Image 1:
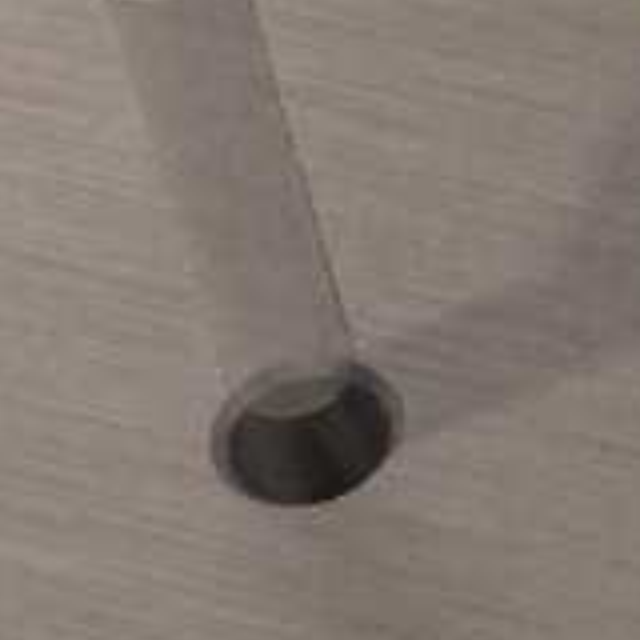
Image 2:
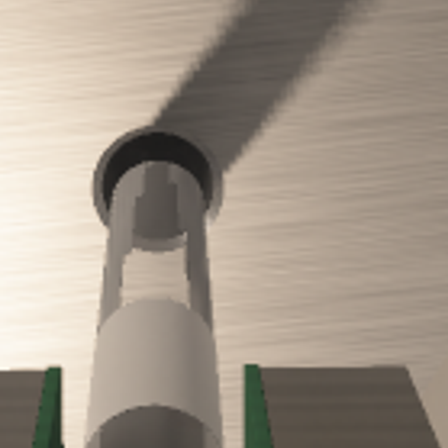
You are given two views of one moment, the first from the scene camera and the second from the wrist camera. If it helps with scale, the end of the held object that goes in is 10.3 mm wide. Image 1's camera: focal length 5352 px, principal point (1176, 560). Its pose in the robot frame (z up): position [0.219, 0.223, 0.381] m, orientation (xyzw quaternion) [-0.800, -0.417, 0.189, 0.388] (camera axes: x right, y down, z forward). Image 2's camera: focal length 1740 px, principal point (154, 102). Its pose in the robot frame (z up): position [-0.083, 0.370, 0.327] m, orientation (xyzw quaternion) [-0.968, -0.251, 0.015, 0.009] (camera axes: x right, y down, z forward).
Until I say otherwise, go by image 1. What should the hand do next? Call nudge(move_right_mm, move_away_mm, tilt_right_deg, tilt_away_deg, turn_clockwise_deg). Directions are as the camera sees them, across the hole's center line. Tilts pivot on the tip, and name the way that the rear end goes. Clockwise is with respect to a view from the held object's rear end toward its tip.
nudge(-0.2, -0.2, 0, 0, 0)
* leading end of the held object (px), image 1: (291, 370)
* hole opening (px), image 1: (306, 431)
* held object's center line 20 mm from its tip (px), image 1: (237, 196)
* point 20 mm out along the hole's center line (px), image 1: (255, 262)
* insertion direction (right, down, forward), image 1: [0.06, 0.61, 0.79]
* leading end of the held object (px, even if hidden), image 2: (157, 203)
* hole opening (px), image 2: (157, 189)
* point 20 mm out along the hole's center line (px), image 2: (158, 241)
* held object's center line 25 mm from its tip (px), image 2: (156, 275)
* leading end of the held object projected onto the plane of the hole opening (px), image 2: (157, 186)
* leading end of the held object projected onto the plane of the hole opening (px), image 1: (308, 428)
